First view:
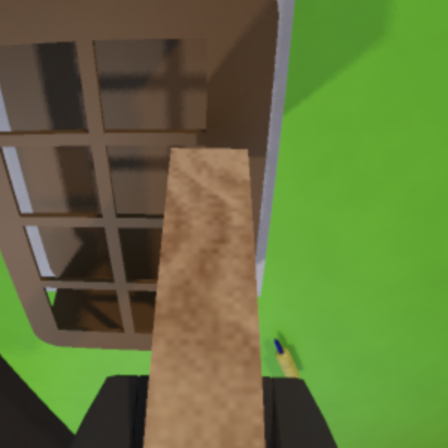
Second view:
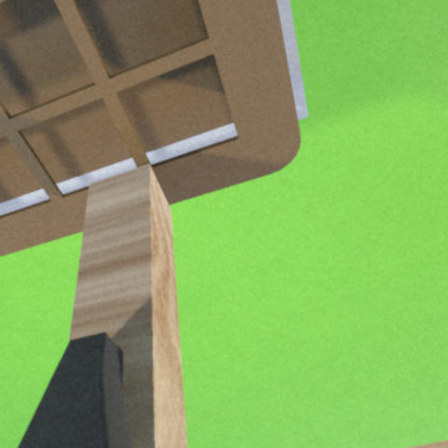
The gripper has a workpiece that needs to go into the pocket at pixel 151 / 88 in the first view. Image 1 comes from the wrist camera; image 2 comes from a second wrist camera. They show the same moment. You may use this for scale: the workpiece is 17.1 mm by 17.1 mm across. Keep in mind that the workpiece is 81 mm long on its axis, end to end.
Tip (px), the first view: (209, 177)
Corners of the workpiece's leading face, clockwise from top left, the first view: (171, 147), (247, 149), (243, 204), (173, 203)
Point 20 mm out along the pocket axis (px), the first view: (142, 139)
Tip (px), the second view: (131, 197)
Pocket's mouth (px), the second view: (179, 116)
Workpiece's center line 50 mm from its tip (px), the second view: (127, 361)
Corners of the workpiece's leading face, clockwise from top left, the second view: (89, 183), (149, 163), (171, 210), (115, 226)
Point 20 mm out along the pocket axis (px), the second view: (185, 162)
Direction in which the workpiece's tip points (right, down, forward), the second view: [0.03, -0.71, 0.71]
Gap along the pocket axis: 9 mm
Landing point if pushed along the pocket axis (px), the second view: (131, 177)
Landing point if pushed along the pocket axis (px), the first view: (209, 154)
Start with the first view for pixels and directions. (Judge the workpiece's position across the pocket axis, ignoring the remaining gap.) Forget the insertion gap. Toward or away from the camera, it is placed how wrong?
Too far away from the camera
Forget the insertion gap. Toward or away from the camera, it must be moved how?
Toward the camera
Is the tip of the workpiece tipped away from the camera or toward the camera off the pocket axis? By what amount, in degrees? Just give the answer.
Toward, 0.8°
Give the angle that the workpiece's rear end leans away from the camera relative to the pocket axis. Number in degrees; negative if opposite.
0.8
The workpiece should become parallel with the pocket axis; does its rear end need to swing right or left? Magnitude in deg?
0.0°
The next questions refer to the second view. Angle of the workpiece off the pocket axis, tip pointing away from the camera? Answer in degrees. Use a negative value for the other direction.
-0.2
